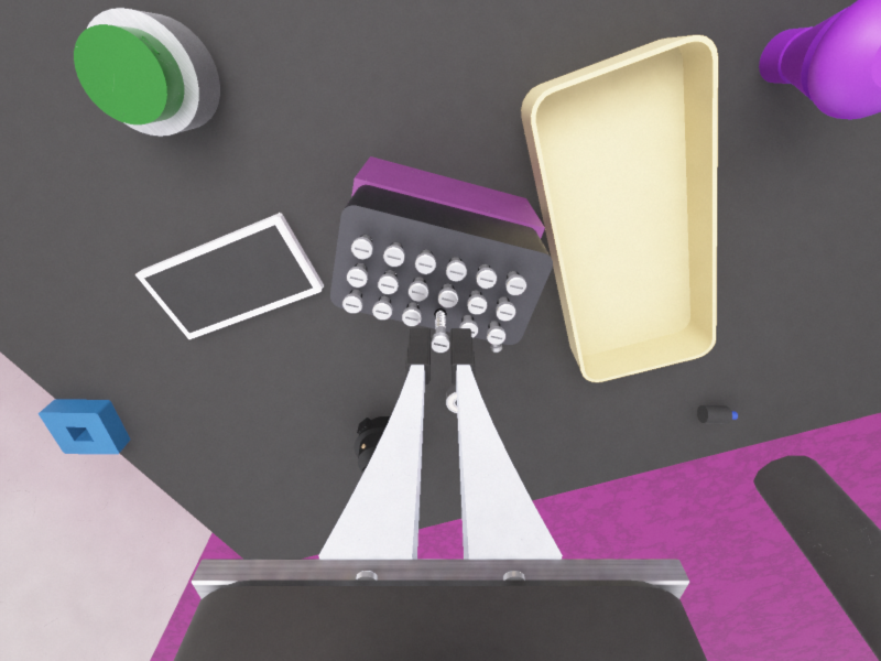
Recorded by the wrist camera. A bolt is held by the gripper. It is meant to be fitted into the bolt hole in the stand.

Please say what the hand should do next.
It's lined up and straight, so slide it straight in.
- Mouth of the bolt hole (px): (440, 314)
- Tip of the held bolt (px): (440, 315)
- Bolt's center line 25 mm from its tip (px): (440, 340)
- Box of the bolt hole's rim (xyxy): [434, 309, 446, 319]
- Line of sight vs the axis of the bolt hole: 30 deg
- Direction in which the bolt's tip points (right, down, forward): [0.00, -0.53, 0.85]
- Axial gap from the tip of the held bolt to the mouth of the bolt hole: 0.3 mm
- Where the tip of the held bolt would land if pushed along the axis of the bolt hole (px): (440, 314)
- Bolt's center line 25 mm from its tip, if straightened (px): (440, 341)
